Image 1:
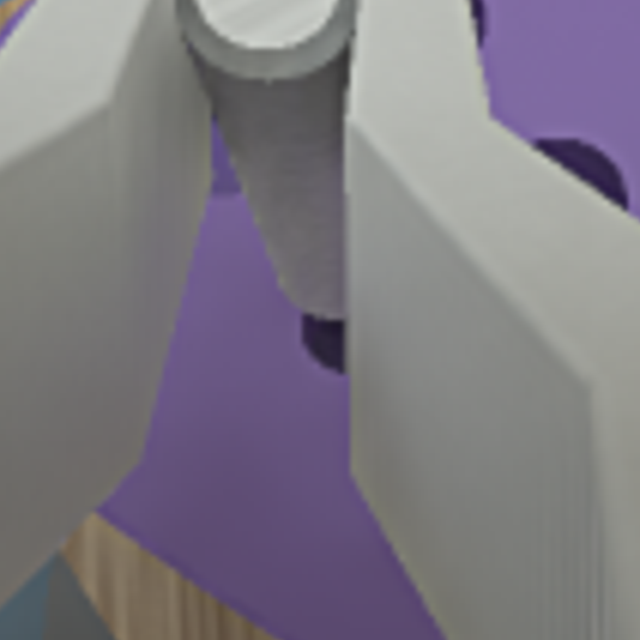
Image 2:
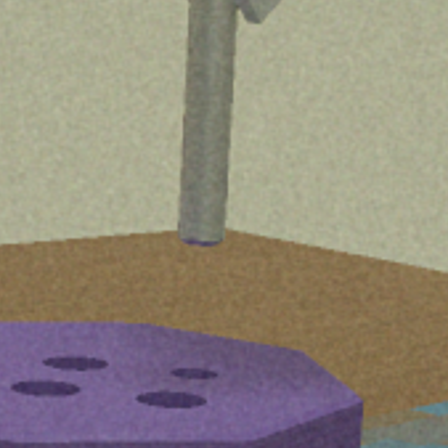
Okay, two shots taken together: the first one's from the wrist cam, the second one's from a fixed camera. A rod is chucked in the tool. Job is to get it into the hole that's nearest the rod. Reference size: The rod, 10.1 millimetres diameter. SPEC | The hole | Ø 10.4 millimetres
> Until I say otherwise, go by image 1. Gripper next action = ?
It's lined up and straight, so guide it straight in.
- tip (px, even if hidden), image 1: (334, 268)
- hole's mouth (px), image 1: (351, 327)
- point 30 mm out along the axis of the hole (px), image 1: (335, 265)
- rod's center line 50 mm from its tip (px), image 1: (292, 96)
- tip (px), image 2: (200, 243)
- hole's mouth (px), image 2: (194, 373)
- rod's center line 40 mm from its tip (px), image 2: (211, 50)
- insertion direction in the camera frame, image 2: [-0.06, 0.96, 0.27]
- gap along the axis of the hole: 28 mm
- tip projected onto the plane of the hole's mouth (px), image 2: (194, 373)
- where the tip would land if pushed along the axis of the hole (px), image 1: (349, 327)
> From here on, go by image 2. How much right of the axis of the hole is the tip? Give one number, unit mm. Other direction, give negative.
0
